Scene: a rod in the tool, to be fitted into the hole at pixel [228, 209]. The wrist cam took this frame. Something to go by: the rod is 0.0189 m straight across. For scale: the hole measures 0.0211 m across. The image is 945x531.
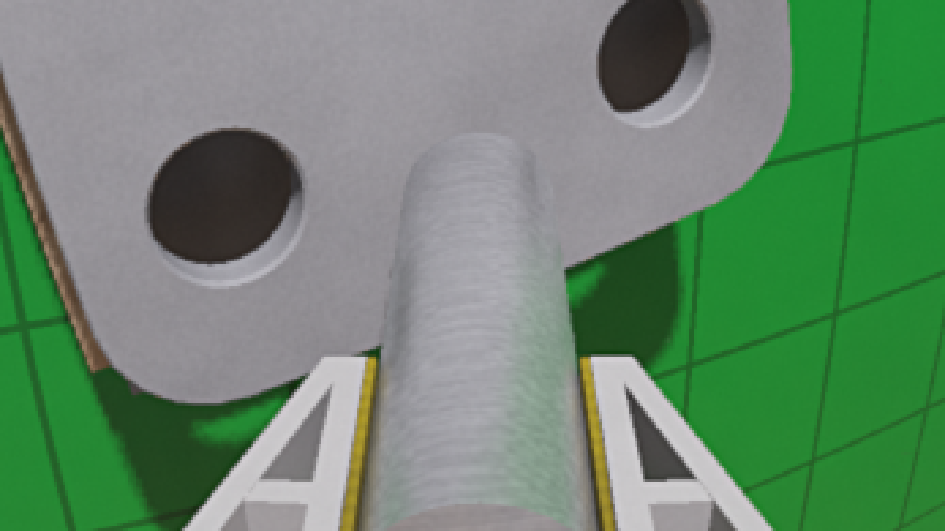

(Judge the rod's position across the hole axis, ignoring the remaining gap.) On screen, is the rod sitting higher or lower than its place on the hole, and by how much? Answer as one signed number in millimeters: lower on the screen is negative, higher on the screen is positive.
+1.8 mm
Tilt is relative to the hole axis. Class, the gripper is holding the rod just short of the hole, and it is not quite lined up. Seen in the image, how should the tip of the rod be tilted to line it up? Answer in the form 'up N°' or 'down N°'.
down 3°
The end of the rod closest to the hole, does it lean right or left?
It leans right.
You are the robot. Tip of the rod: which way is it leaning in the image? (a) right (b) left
a
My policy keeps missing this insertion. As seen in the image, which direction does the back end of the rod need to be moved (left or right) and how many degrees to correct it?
Right, 27 degrees
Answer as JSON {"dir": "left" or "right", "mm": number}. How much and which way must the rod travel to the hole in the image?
{"dir": "left", "mm": 28.3}
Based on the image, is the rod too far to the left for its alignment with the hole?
No
